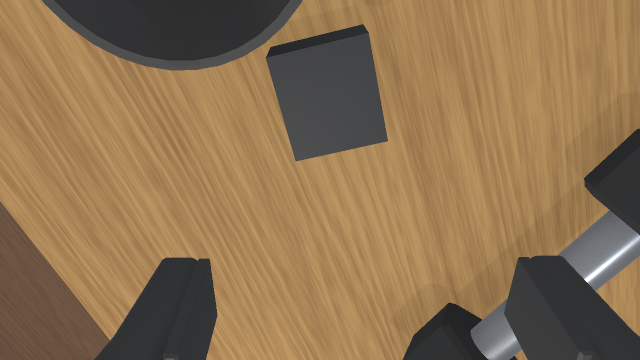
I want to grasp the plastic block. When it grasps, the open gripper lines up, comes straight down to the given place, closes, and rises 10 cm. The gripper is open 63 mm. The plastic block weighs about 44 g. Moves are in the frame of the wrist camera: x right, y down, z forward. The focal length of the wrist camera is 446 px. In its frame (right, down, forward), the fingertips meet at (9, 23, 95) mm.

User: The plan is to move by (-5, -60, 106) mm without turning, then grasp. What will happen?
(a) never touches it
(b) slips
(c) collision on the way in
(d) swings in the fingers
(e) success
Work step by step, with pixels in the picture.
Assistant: Open fingertips: (259, 96) and (399, 96)
Their height above the table: 15 mm
Way in: clear.
The fingers overlap it by 8 mm from their tips.
Width at the pads: 47 mm
Once gripped, the pads press on it about 15° from head-on.
Weight: about 44 g
Center of mass: (328, 93), 0 mm horizontally from the middle of where it's gripped
The pads can hold that.
Answer: e
